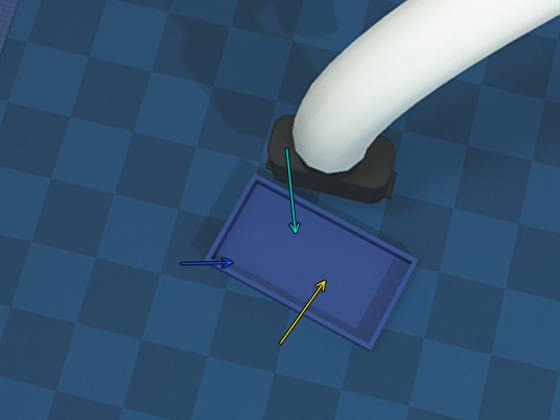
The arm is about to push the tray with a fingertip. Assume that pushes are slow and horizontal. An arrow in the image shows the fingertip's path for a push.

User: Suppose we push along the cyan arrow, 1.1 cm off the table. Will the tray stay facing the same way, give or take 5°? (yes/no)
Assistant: no
